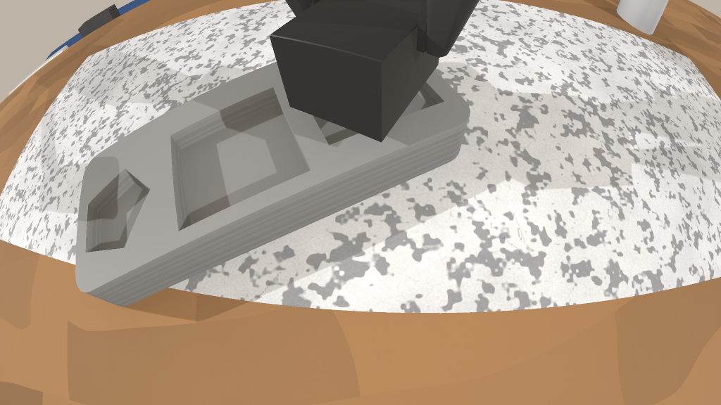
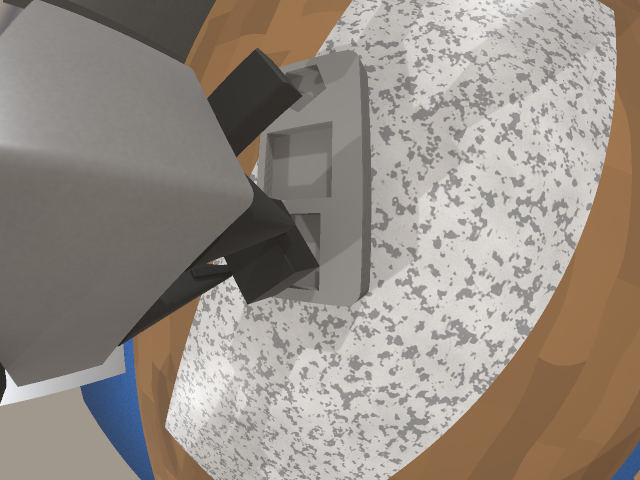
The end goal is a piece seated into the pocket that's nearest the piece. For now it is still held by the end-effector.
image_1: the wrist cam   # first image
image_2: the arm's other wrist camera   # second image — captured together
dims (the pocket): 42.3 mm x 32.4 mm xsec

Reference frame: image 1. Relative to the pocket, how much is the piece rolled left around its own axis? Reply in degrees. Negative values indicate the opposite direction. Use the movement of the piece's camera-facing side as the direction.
-34
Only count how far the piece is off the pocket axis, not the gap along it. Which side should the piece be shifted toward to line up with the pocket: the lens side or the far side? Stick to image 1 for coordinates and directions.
the far side
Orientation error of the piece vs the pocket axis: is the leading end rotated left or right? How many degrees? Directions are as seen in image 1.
Left, 1 deg
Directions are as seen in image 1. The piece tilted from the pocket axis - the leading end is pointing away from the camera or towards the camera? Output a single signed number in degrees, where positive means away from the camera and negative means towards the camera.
0
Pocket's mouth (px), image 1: (368, 92)
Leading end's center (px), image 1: (368, 82)
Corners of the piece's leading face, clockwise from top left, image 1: (290, 107), (359, 42), (438, 65), (381, 143)
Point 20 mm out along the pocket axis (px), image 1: (364, 44)
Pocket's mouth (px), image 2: (293, 251)
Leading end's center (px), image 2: (278, 248)
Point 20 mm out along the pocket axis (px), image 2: (273, 252)
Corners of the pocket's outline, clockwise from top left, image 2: (270, 214), (320, 212), (319, 291), (269, 285)
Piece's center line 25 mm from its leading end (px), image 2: (250, 250)
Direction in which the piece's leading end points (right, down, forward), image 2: [0.41, -0.01, 0.91]
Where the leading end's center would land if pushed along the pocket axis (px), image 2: (286, 248)
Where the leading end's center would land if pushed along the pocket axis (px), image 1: (369, 101)
